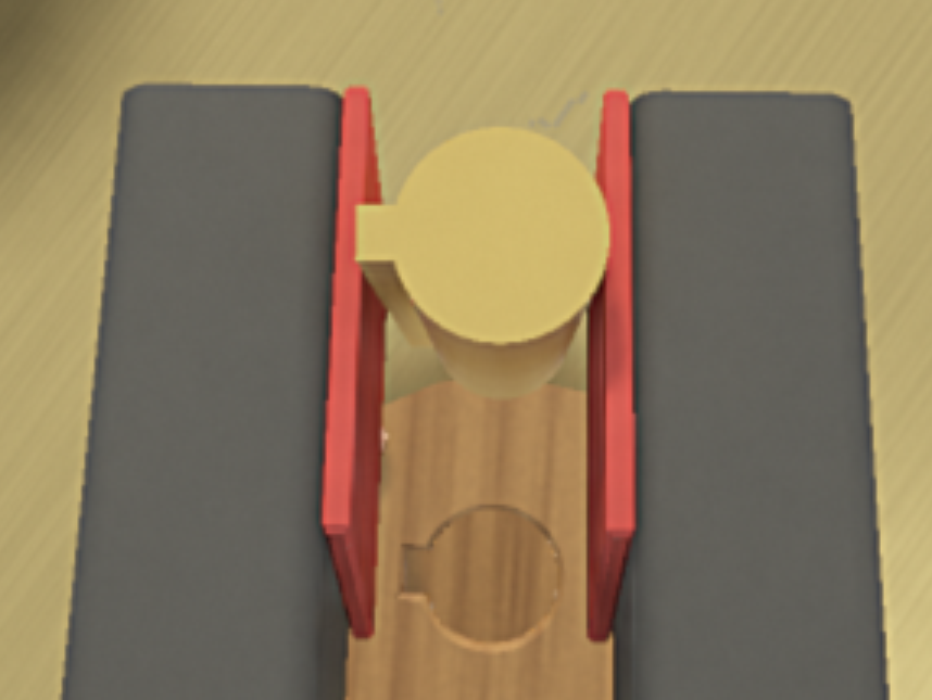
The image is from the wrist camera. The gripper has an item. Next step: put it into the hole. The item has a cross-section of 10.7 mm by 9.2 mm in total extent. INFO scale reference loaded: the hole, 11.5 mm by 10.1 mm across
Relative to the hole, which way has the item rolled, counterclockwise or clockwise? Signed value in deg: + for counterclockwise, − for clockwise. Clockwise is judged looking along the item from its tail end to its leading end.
+3.1
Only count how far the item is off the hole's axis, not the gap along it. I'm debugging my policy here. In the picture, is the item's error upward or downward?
Upward
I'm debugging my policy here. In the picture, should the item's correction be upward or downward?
Downward
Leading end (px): [501, 330]
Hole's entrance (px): [491, 577]
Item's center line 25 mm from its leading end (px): [501, 295]
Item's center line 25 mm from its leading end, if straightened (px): [501, 294]
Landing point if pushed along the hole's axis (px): [502, 347]
